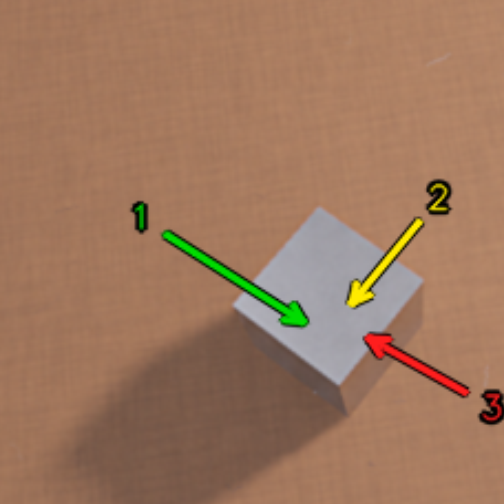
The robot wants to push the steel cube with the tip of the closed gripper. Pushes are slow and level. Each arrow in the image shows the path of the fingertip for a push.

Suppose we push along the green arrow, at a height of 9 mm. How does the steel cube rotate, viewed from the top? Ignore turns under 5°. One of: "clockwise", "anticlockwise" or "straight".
anticlockwise
